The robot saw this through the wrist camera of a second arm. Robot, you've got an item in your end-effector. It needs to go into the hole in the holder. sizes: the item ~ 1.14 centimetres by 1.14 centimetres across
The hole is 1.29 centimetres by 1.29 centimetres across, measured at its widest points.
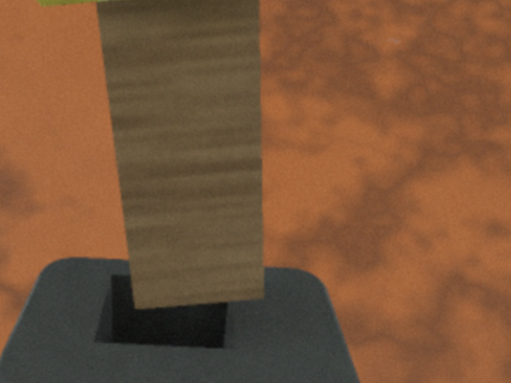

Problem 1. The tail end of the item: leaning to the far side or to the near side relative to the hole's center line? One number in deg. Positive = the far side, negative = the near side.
5.0
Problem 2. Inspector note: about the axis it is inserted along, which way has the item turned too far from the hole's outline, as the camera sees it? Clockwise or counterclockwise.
counterclockwise
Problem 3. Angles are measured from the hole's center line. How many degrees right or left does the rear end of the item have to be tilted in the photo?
7.1° right.
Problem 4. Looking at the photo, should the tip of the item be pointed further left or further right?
It should be pointed further left.
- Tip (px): (196, 278)
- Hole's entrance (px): (168, 308)
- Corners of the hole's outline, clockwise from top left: (111, 274), (230, 280), (236, 349), (93, 342)
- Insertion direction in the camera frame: [-0.04, 0.84, 0.54]
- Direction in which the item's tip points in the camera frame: [0.08, 0.88, 0.47]
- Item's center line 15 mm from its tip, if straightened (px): (206, 118)
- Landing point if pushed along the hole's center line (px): (194, 310)
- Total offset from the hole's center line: 2.6 mm
